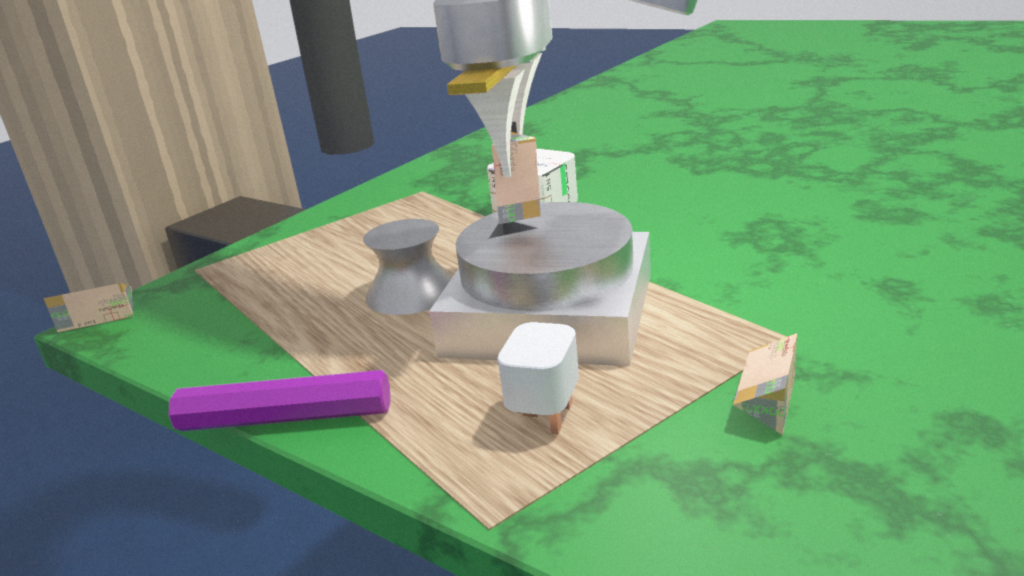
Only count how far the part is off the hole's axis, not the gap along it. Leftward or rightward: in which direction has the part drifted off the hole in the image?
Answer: Rightward
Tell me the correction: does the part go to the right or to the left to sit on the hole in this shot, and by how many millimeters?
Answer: To the left, 5 millimeters
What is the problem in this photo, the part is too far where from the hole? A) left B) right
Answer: B
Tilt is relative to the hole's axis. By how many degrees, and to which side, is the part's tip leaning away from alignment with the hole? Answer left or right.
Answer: 1.7 degrees, left
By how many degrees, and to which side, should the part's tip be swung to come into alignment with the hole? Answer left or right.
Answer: 1.7 degrees, right
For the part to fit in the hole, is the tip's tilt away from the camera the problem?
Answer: Yes
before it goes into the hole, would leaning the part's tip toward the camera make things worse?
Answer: no
